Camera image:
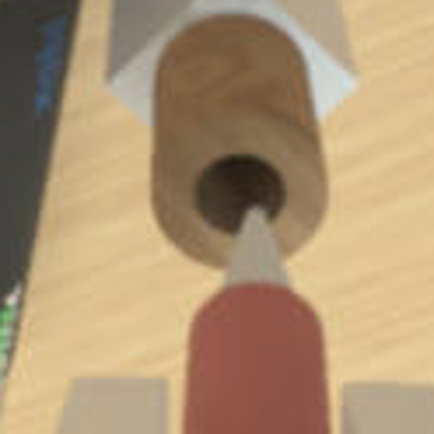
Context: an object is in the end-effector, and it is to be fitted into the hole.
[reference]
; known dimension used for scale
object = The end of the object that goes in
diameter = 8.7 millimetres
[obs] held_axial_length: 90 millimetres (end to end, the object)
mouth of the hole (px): (239, 195)
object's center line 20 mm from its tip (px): (256, 317)
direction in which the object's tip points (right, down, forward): [0.04, -0.48, 0.88]
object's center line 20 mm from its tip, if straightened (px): (266, 329)
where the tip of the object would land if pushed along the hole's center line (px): (254, 195)
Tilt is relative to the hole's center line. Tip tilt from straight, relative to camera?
4° away from the camera.
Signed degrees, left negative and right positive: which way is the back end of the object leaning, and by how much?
-2°
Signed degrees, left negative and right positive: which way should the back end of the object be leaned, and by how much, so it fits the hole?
+2°
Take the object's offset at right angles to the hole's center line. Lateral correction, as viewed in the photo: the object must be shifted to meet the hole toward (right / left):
Left
